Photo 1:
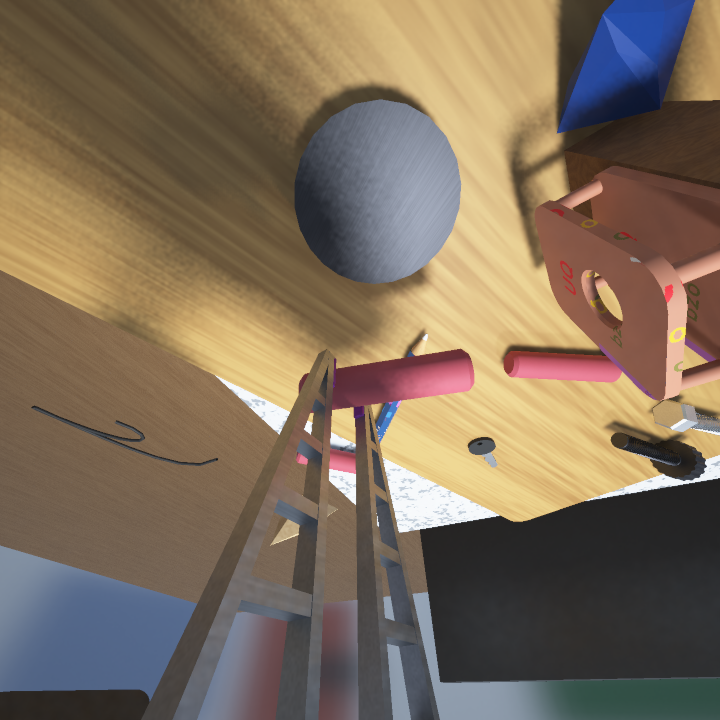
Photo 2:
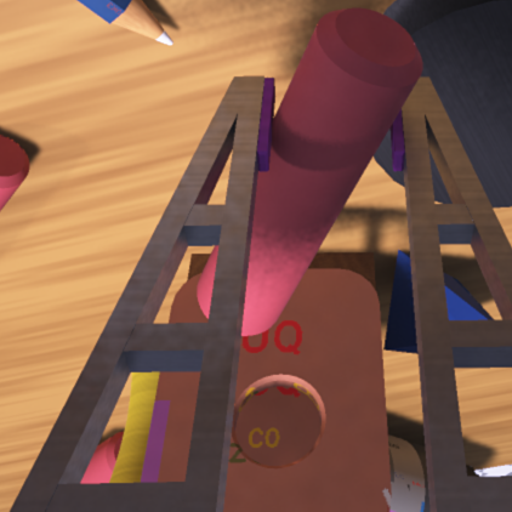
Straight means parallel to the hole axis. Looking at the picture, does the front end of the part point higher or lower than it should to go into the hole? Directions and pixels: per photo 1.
lower

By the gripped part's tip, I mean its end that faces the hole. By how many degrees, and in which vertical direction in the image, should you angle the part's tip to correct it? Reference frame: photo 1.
14° up

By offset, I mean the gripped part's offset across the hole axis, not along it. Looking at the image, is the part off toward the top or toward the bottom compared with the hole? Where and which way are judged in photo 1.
It's off toward the bottom of the image.

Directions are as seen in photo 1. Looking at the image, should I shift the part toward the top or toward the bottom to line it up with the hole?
Shift it toward the top of the image.

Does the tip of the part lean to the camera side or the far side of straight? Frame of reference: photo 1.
It leans to the far side, by 14°.

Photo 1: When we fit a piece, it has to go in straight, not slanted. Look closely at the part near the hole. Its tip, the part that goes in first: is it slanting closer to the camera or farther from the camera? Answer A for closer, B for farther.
B

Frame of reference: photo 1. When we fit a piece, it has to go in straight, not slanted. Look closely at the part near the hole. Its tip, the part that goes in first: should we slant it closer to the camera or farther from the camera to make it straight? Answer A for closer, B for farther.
A

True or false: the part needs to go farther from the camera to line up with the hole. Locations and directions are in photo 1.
False

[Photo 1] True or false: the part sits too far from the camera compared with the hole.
True

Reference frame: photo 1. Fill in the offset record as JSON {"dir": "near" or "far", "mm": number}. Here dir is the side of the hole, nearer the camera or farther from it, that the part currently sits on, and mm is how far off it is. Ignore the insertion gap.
{"dir": "far", "mm": 4.3}
